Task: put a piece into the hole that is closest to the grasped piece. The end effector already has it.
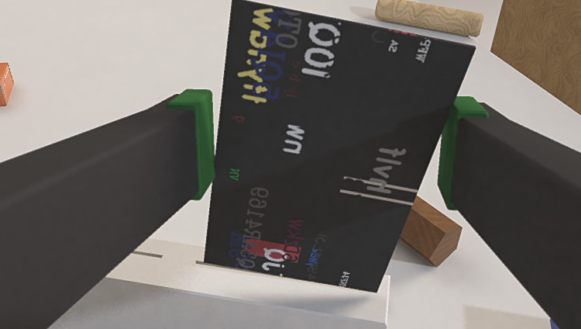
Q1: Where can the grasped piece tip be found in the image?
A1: [290, 277]
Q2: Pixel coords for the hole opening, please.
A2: [277, 275]
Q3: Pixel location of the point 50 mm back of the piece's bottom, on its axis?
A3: [322, 151]
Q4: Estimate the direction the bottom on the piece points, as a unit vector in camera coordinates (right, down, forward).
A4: [-0.17, 0.76, 0.62]
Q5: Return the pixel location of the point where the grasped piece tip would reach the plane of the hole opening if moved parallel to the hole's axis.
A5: [290, 287]
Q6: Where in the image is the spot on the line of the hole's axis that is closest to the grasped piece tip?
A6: [278, 264]
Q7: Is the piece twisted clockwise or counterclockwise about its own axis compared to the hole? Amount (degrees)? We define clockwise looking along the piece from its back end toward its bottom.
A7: Counterclockwise, 5.6 degrees
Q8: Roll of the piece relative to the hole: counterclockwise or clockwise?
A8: Counterclockwise
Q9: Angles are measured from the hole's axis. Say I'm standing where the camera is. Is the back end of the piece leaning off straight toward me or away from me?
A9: Toward
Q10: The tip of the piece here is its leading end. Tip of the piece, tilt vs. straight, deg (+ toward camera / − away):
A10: -1.6°
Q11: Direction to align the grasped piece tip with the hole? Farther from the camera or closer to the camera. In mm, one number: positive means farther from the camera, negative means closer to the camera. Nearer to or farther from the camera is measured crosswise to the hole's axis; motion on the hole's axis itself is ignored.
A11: 5.0
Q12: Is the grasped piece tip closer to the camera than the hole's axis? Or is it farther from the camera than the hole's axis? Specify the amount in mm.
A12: Closer, 5.0 mm
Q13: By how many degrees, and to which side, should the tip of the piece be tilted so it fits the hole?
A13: 7.9° to the right
